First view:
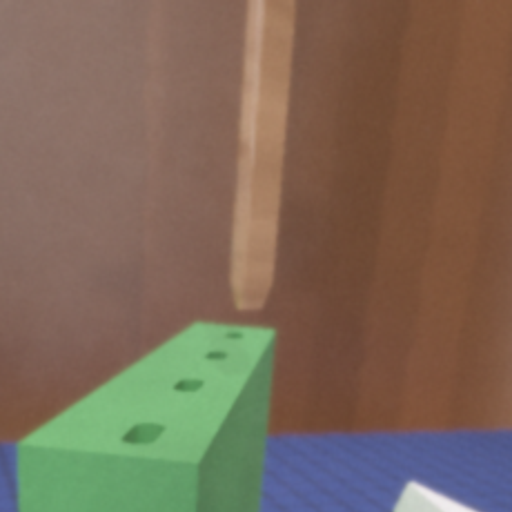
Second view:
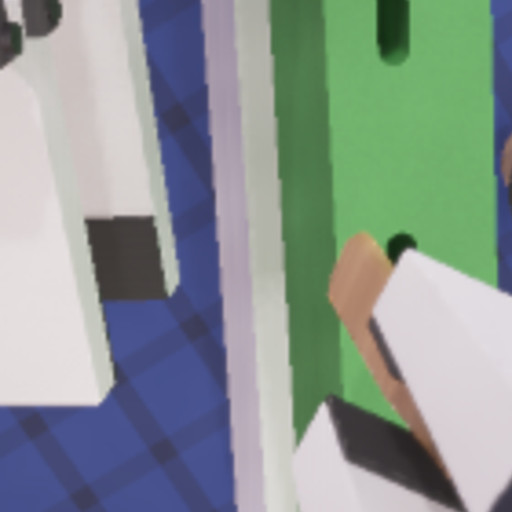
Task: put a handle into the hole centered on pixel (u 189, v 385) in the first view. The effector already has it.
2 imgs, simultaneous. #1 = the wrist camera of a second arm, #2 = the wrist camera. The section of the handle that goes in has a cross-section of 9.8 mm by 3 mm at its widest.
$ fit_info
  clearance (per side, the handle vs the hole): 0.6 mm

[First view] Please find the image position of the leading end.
[249, 308]
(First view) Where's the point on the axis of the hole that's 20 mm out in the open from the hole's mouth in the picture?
[195, 261]
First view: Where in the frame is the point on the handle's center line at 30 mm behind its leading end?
[265, 87]
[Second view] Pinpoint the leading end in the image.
[345, 260]
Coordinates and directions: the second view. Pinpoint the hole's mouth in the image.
[402, 272]
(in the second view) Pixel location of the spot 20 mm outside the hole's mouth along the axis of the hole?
[435, 316]
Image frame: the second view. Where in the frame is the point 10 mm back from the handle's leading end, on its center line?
[359, 282]
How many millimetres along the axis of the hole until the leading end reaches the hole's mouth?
14.1 mm
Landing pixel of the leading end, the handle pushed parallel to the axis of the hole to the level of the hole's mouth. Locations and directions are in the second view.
[327, 232]
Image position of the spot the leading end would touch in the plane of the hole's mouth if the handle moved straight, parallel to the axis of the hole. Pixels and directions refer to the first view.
[242, 398]
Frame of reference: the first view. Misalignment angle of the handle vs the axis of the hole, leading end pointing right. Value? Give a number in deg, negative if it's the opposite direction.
0
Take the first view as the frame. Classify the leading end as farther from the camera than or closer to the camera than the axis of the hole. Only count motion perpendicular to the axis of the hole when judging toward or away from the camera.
Closer
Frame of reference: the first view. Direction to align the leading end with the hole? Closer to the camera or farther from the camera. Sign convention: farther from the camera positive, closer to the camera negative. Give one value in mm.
7.8
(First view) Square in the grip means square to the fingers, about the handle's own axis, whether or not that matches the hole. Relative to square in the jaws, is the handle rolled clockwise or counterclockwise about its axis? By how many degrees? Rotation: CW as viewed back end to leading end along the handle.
Counterclockwise, 4°
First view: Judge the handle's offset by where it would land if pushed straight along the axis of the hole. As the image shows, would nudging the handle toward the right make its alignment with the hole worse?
Yes
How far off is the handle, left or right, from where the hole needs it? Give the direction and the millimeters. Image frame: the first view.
9.0 mm right
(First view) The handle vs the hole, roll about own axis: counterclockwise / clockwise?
Clockwise
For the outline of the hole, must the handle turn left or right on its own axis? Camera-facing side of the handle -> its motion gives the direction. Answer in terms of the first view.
Right
